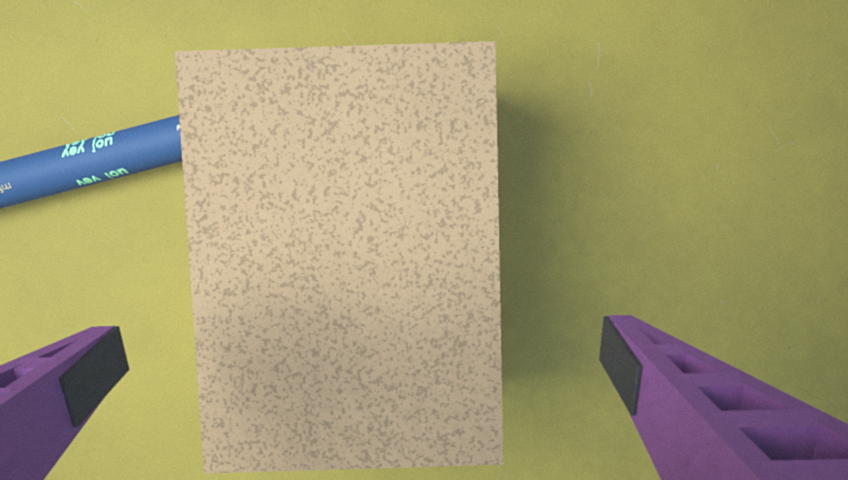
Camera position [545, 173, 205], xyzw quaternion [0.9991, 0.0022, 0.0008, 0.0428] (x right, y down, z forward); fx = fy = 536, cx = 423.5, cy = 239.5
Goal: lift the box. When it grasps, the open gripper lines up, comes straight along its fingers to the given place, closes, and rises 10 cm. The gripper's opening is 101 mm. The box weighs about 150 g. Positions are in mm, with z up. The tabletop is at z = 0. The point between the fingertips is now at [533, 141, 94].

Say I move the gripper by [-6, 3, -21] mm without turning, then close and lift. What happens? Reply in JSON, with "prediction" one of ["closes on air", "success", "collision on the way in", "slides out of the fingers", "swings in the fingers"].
{"prediction": "closes on air"}

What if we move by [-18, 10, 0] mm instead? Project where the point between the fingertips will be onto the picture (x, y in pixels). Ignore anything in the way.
[278, 298]

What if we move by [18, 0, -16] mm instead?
[446, 325]
